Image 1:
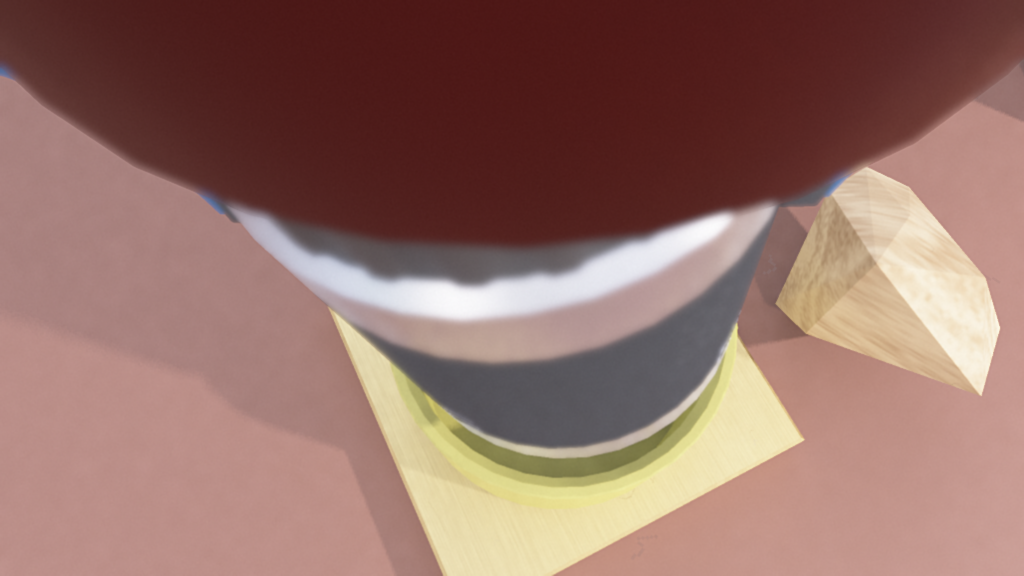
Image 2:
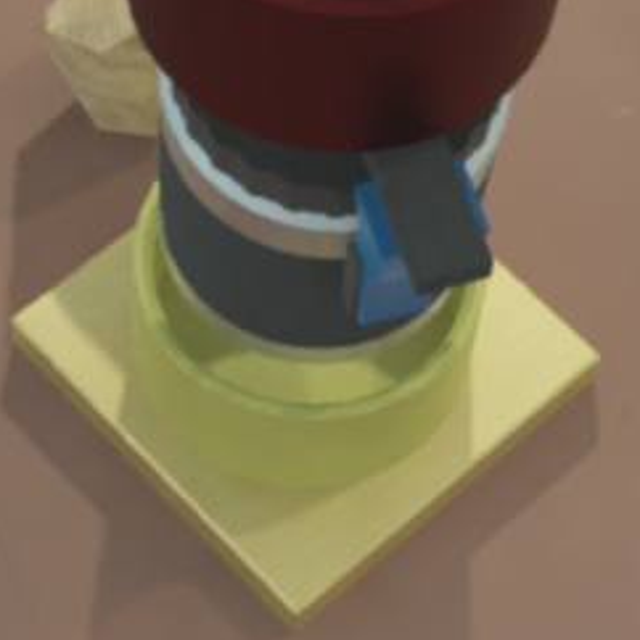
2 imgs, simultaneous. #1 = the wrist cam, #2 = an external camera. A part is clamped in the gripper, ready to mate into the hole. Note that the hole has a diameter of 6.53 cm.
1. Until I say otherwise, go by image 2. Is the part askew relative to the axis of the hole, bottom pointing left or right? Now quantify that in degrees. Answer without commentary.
left, 1°
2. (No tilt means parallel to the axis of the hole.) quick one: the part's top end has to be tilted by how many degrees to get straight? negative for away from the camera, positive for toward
-8°
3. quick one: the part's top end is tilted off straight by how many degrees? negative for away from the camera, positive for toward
+8°
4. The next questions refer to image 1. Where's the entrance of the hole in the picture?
[560, 317]
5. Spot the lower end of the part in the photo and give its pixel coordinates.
[564, 293]
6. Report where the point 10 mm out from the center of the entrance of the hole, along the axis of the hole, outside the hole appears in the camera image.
[562, 301]
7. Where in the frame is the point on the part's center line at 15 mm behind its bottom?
[556, 261]
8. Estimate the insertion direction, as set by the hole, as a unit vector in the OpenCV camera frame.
[0.03, 0.34, 0.94]
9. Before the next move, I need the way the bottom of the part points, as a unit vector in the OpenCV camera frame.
[0.16, 0.37, 0.91]
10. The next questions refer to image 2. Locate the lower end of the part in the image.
[313, 221]
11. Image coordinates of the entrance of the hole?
[310, 257]
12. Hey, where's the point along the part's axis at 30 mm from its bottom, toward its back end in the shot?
[322, 163]
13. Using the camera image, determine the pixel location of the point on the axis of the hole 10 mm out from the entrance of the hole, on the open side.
[312, 233]
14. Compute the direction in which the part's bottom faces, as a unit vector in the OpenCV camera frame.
[-0.03, 0.37, 0.93]
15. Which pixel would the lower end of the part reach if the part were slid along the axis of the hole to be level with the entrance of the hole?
[310, 256]
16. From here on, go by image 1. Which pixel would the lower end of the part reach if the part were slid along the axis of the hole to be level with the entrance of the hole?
[561, 317]
